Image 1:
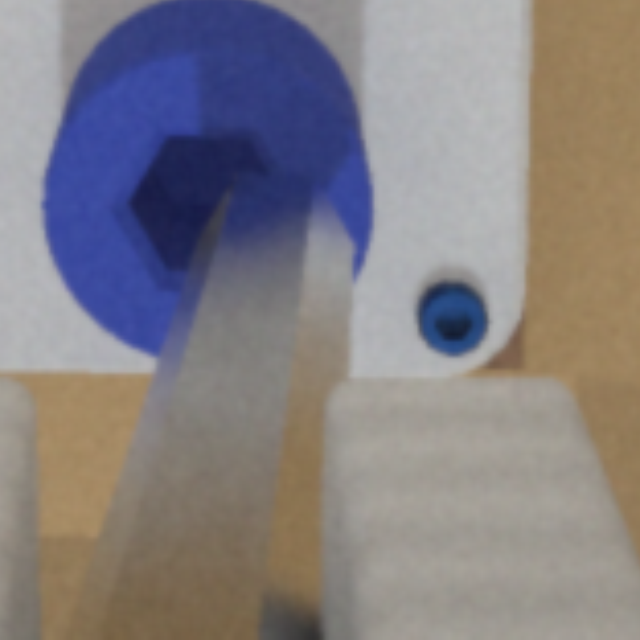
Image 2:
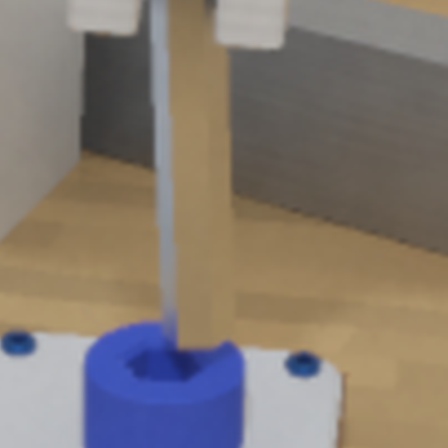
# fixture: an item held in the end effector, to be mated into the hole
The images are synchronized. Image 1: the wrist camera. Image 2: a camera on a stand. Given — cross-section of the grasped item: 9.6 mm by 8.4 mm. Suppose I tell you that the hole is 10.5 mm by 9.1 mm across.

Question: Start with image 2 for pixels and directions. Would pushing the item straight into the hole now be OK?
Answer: No. Swing the item's tail end 4° right and 7° towards the camera, pivoting on its tip. Move the item 4.4 mm left and 0.6 mm away from the camera. Then push it straight in.
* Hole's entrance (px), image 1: (207, 210)
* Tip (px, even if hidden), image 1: (276, 238)
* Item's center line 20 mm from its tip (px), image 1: (254, 357)
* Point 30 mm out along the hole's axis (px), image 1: (192, 469)
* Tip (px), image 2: (199, 339)
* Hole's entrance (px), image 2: (164, 360)
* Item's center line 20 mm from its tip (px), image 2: (194, 196)
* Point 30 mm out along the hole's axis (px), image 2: (171, 158)
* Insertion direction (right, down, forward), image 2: [-0.02, 0.85, 0.52]
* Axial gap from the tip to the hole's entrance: 3.7 mm
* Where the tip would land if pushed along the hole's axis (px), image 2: (198, 363)
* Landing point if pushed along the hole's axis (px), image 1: (275, 214)
